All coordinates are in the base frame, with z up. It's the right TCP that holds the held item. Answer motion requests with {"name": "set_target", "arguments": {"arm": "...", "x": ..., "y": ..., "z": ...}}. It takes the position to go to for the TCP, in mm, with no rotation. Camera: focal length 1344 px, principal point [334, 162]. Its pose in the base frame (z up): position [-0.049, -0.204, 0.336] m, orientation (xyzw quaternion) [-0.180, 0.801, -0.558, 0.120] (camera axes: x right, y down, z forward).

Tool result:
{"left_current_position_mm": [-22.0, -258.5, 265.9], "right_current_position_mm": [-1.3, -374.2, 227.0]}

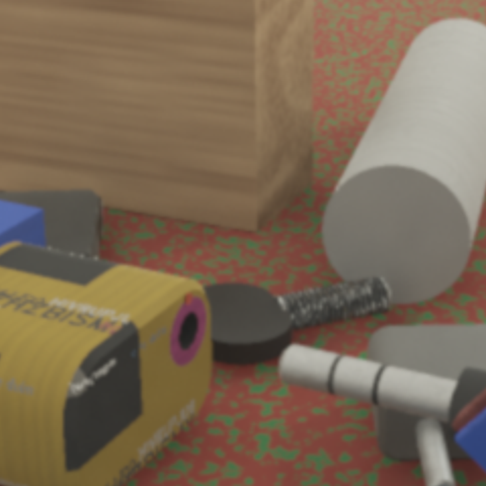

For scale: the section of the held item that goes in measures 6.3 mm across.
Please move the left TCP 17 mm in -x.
{"name": "set_target", "arguments": {"arm": "left", "x": -39.0, "y": -258.5, "z": 265.9}}

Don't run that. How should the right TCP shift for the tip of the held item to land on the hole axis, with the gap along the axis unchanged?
{"name": "set_target", "arguments": {"arm": "right", "x": -1.3, "y": -377.7, "z": 226.5}}
